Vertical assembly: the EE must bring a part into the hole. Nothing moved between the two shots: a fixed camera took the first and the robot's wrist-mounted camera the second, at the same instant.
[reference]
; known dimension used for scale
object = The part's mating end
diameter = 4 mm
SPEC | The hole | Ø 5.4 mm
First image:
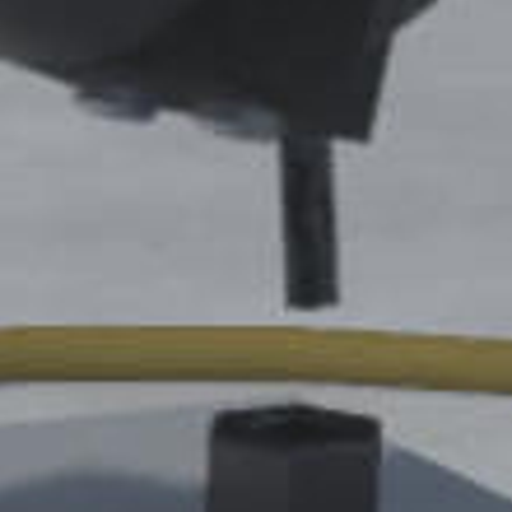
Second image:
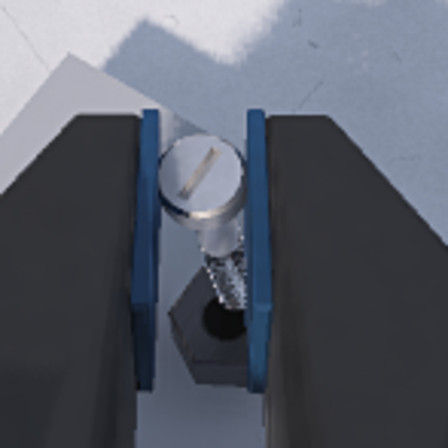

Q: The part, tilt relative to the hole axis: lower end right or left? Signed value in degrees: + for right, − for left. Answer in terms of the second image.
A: 6
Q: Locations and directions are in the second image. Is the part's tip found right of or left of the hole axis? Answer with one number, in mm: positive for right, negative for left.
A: 1.1
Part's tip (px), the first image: (312, 305)
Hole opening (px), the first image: (295, 425)
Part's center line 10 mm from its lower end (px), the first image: (305, 159)
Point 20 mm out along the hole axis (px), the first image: (307, 137)
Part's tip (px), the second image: (236, 293)
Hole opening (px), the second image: (226, 315)
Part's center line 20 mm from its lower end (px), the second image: (214, 221)
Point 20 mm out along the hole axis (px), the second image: (225, 252)
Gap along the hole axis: 8.6 mm
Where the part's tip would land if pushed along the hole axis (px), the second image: (236, 318)
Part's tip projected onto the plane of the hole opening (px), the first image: (307, 429)
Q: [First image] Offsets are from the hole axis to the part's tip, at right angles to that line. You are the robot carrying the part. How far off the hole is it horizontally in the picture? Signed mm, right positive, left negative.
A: +0.8 mm
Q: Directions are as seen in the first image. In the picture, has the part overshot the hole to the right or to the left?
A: It has overshot to the right.
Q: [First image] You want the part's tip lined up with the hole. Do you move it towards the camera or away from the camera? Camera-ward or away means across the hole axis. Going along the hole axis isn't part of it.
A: Away
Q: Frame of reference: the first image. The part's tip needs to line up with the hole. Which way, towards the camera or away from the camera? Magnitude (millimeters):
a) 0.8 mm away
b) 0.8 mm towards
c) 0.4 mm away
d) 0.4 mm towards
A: a
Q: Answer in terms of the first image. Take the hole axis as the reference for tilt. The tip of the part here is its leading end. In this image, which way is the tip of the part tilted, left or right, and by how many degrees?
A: Right, 5 degrees
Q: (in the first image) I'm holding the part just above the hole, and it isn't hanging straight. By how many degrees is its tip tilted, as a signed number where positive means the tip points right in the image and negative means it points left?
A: 5°
